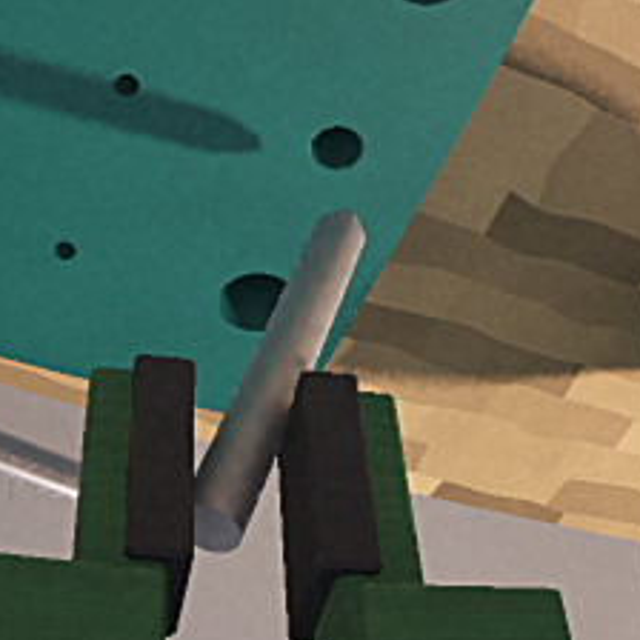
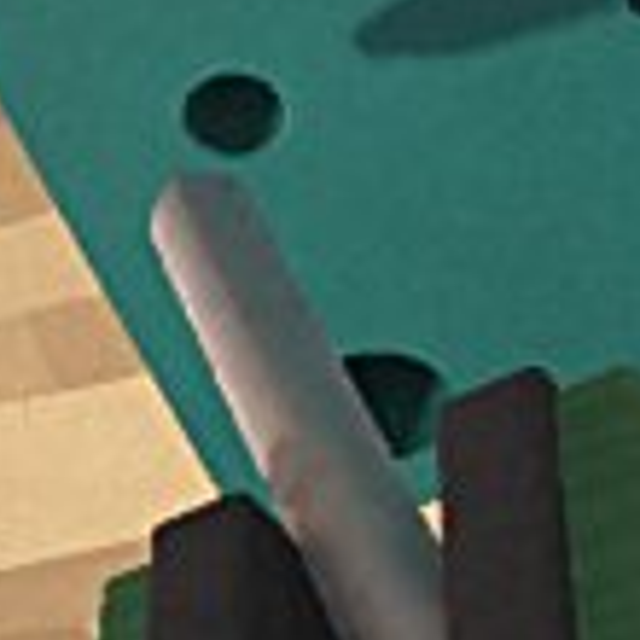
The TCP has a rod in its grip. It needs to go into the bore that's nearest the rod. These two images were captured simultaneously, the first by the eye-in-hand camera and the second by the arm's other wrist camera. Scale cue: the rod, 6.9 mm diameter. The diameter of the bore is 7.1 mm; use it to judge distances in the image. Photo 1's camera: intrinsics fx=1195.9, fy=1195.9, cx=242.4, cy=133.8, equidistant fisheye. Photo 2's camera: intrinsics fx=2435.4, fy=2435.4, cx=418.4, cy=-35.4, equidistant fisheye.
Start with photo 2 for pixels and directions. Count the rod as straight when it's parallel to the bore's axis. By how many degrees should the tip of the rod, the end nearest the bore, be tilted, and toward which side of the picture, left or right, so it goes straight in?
15.9° to the right
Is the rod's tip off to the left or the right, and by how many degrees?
The left, 15.9°
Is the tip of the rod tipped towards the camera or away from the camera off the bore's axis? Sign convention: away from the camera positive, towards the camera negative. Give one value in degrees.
11.2
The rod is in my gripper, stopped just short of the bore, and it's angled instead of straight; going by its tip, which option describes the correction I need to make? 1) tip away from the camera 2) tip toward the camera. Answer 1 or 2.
2
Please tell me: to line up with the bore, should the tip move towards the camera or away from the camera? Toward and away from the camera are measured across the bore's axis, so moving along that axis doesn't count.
away
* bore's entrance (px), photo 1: (336, 148)
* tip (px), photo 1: (345, 218)
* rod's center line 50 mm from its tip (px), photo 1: (227, 485)
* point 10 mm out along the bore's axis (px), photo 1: (343, 192)
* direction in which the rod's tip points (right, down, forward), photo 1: [0.30, -0.48, 0.82]
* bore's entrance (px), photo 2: (235, 116)
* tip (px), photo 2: (187, 189)
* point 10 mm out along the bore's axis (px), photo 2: (229, 208)
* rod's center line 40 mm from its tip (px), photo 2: (370, 550)
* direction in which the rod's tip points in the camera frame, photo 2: [-0.32, -0.40, 0.86]
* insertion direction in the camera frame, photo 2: [-0.03, -0.56, 0.83]
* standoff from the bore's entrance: 11.0 mm
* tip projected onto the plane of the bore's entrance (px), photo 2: (195, 89)
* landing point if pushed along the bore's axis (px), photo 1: (338, 169)
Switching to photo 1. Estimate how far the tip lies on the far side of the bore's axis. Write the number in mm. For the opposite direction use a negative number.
3.6
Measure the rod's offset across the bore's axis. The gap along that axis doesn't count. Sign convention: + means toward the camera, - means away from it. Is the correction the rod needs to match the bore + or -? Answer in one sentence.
The correction is +.
